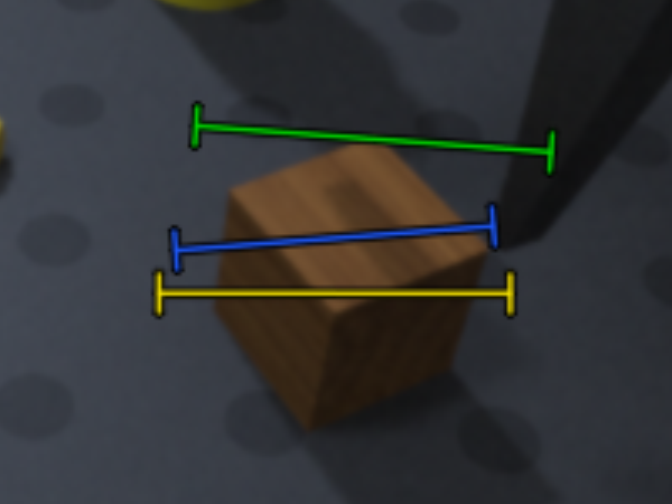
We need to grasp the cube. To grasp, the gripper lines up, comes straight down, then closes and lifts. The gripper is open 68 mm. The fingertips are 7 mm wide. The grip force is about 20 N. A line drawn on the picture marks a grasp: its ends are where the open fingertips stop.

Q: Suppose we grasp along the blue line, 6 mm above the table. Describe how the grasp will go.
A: A finger catches its edge, and pushes it aside.
